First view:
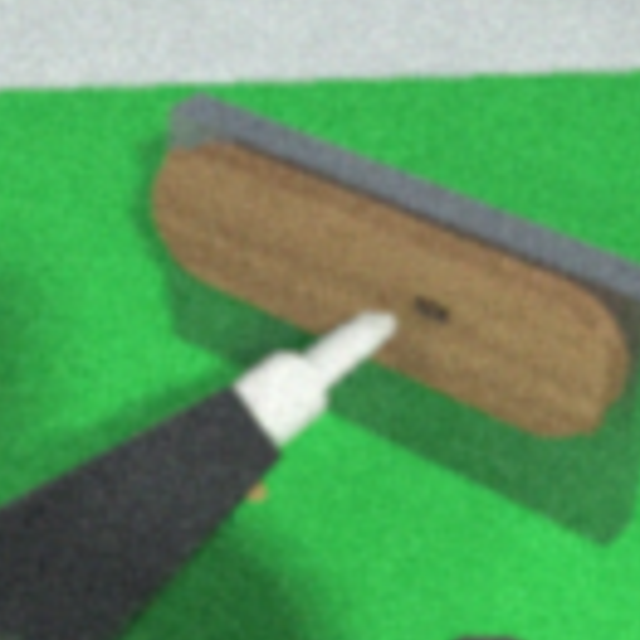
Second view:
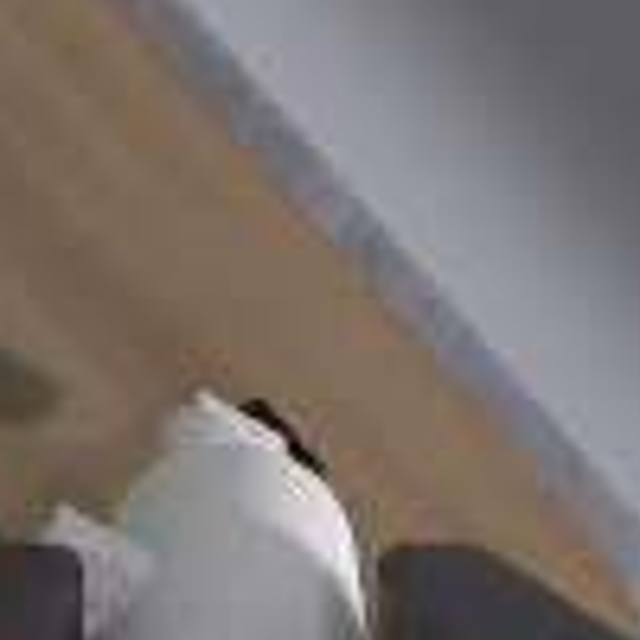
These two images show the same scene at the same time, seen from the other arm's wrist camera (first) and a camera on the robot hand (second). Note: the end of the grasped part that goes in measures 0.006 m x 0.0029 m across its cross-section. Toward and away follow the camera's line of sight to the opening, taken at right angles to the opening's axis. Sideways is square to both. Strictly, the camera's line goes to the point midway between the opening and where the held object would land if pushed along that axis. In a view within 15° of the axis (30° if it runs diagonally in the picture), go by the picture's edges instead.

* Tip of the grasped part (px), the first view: (379, 321)
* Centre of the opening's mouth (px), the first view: (431, 310)
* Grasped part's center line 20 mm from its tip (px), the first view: (309, 374)
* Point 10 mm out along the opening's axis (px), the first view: (399, 335)
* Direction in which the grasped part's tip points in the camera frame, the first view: [0.63, -0.47, 0.62]
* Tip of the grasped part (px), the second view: (230, 432)
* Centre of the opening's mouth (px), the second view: (271, 451)
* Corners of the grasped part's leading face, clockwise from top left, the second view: (198, 387), (287, 437), (261, 478), (173, 428)
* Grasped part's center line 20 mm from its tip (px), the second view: (230, 535)
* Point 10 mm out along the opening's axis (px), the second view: (273, 498)
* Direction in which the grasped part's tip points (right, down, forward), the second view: [0.00, -0.15, 0.99]
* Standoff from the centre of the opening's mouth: 9.4 mm
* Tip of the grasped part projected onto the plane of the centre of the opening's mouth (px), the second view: (230, 393)
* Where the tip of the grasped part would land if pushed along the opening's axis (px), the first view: (410, 298)

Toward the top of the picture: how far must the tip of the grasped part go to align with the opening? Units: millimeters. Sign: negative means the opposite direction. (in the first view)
-4.0

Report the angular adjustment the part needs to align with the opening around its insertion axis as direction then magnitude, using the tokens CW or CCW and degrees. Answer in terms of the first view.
CW 19

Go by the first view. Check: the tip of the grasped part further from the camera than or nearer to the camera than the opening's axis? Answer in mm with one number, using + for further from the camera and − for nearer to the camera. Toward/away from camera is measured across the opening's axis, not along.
2.3

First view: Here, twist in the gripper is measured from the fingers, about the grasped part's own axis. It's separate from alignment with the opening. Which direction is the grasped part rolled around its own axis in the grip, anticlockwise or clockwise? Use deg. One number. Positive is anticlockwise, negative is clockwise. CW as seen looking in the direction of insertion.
-31

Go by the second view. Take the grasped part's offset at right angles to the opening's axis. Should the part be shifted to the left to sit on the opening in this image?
No

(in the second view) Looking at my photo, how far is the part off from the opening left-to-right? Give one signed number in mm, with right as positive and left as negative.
-2.4 mm
